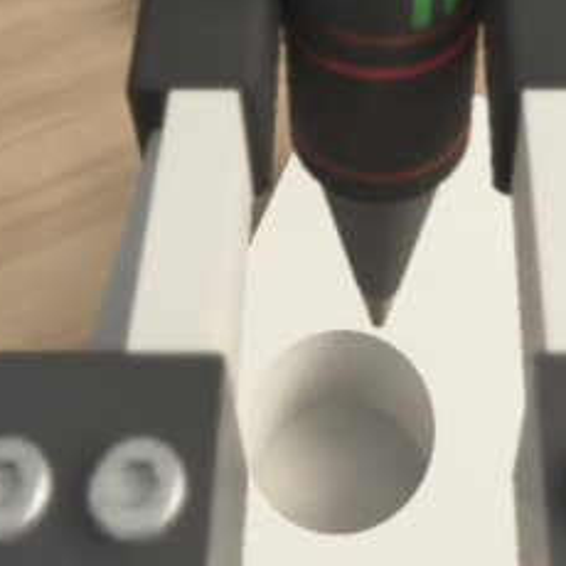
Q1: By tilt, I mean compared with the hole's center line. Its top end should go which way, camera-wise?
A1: Toward the camera.
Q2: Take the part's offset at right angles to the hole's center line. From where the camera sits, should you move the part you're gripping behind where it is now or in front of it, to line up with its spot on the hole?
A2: In front
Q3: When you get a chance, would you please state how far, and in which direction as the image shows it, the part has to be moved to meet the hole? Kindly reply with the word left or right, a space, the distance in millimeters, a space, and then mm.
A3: left 5.4 mm
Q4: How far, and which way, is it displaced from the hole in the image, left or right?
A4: 5.4 mm right
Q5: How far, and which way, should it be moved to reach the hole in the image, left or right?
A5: 5.4 mm left
